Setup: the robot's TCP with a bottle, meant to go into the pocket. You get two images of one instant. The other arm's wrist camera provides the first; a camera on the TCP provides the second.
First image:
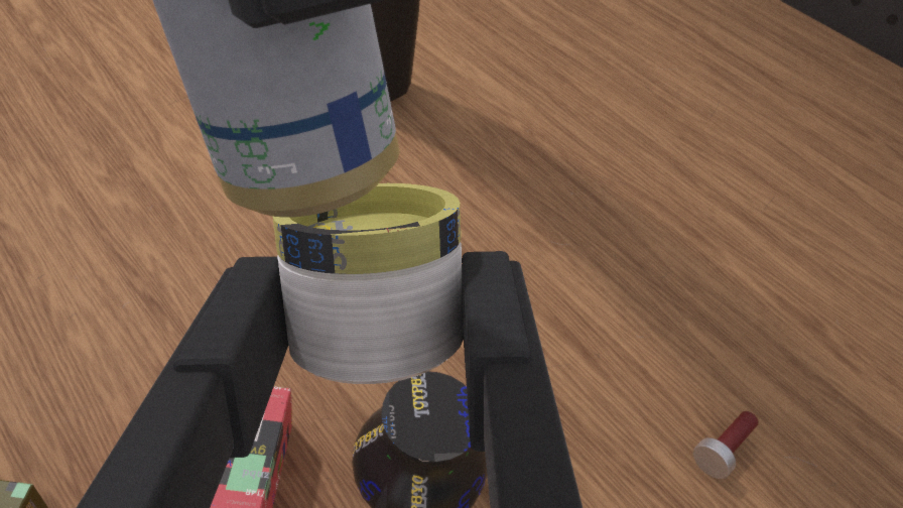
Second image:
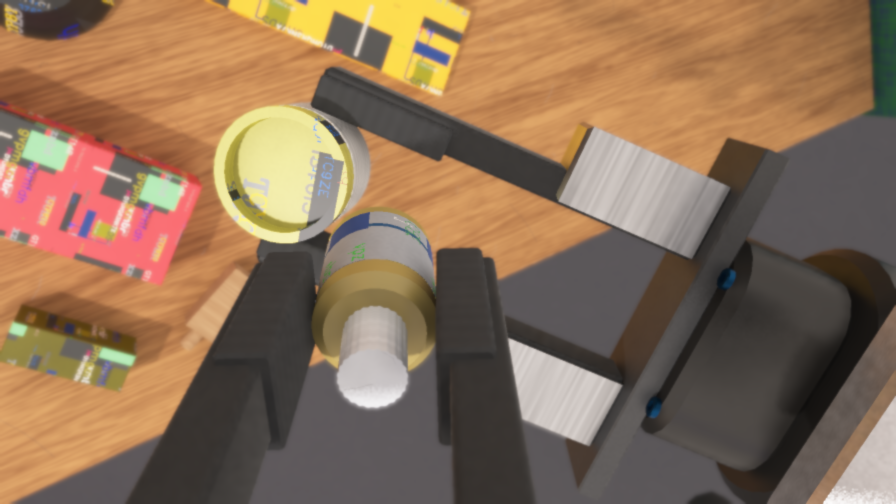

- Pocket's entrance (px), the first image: (367, 206)
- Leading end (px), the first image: (316, 180)
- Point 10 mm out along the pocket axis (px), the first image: (362, 142)
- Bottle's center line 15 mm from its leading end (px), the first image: (280, 53)
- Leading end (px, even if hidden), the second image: (379, 250)
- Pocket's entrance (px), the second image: (280, 176)
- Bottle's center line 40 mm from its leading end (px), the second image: (373, 368)
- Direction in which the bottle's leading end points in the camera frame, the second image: [-0.06, -0.43, 0.90]
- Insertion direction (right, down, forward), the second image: [0.11, -0.24, 0.96]
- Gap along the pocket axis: 10.8 mm
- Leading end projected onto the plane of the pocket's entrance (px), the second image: (390, 238)
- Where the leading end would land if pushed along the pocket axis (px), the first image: (325, 266)
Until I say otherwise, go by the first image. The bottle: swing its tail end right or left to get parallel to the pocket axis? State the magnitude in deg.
Right, 9°
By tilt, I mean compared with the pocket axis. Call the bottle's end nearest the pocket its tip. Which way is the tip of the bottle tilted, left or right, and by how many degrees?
Right, 9 degrees
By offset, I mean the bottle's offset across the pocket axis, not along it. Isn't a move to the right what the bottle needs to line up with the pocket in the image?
Yes
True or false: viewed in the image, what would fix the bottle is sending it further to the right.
True
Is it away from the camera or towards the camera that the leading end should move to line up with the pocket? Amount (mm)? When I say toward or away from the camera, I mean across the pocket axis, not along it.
Away, 25.9 mm
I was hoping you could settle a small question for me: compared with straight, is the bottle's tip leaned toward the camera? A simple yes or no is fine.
No
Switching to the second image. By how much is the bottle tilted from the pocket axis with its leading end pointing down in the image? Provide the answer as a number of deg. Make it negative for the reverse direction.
-11
